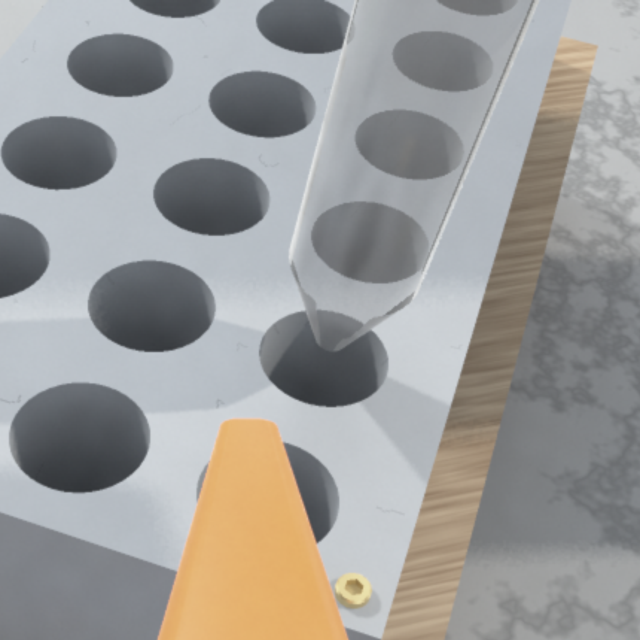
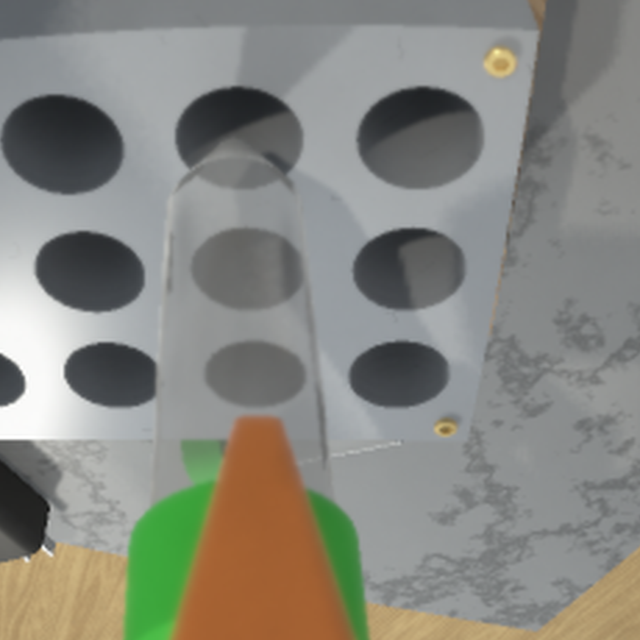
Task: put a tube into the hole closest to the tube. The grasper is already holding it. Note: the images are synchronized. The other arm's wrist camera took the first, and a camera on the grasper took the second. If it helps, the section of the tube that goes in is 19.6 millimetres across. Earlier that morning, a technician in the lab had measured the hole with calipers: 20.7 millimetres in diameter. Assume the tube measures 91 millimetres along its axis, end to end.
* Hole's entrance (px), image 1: (324, 356)
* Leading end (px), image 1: (330, 338)
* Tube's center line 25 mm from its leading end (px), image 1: (367, 228)
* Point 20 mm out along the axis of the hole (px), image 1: (342, 263)
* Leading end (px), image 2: (233, 151)
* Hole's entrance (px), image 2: (239, 139)
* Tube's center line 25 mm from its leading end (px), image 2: (235, 244)
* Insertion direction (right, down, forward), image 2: [0.04, -0.80, 0.60]
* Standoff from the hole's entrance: 3.6 mm
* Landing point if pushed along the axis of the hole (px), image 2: (234, 138)
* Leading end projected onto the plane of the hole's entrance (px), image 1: (327, 354)

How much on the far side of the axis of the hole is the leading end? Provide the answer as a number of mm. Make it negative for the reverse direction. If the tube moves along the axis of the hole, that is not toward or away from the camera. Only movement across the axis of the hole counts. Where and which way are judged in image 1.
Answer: 0.7

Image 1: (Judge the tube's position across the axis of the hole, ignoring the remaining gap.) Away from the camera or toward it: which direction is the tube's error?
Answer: Away from the camera.

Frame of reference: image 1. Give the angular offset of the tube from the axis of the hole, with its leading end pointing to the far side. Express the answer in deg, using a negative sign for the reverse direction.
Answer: 5

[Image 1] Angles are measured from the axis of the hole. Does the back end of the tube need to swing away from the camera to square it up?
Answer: Yes

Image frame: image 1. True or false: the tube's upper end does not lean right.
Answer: false

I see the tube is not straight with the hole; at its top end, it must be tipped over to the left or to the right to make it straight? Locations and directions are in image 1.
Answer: It must be tipped to the left.

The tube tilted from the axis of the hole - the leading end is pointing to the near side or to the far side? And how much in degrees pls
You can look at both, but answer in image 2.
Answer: Far side, 6 degrees

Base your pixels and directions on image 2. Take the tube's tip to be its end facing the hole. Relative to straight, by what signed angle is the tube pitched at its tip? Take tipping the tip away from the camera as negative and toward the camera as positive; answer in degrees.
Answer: -6°

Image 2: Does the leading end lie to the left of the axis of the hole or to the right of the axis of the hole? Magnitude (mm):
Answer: Left, 0.8 mm
